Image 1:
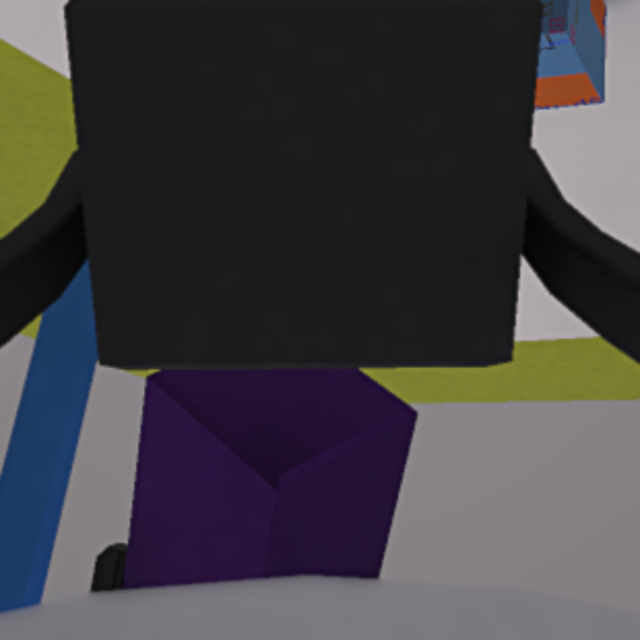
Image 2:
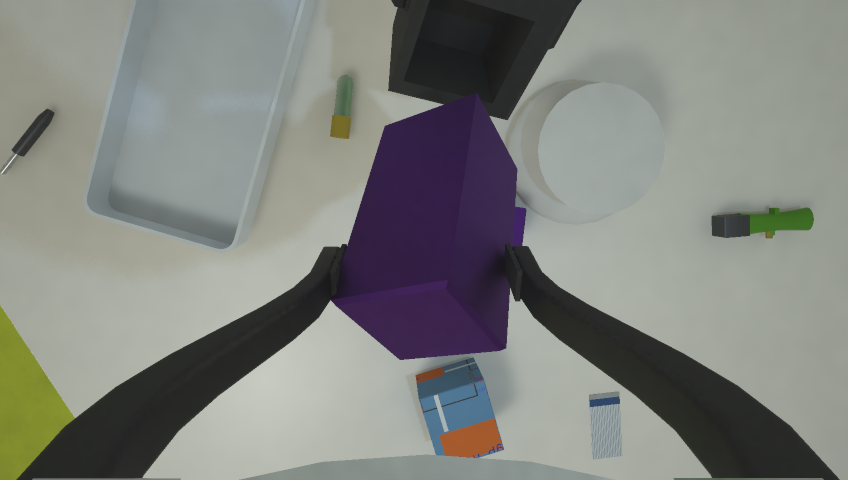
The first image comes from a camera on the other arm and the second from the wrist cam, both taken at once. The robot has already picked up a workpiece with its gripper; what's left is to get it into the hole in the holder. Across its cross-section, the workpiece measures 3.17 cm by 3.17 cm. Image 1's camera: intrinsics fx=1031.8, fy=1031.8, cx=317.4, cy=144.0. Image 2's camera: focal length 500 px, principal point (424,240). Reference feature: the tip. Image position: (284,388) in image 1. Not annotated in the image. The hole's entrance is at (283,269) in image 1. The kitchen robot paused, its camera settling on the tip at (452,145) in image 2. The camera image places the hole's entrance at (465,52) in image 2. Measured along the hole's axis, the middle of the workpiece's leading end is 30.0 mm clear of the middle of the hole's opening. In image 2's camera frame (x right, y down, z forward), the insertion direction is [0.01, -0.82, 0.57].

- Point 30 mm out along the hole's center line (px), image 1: (286,444)
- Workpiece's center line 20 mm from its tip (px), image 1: (267,484)
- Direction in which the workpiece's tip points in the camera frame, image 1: [0.15, -0.91, -0.39]
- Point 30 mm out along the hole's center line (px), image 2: (469,113)
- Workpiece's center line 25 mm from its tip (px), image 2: (442,203)
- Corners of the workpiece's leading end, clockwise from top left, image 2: (390,125), (475,94), (512,164), (434,186)
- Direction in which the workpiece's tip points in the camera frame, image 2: [0.16, -0.78, 0.60]
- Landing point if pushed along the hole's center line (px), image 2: (450,85)
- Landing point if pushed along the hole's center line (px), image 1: (281,224)

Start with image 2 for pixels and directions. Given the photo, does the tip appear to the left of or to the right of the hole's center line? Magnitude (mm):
5.8 mm left

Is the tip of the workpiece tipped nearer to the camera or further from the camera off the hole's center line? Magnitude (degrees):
3.2 degrees further

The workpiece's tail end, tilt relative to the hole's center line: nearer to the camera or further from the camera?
Nearer

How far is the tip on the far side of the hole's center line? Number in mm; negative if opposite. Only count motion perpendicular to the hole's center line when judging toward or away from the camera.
12.5

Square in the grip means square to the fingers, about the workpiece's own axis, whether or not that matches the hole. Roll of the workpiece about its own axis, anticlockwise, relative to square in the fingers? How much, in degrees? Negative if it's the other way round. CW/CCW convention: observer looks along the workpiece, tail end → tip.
29.0

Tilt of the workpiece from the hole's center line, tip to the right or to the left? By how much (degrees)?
8.3 degrees right

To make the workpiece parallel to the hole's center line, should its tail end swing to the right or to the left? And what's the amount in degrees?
8.3 degrees right
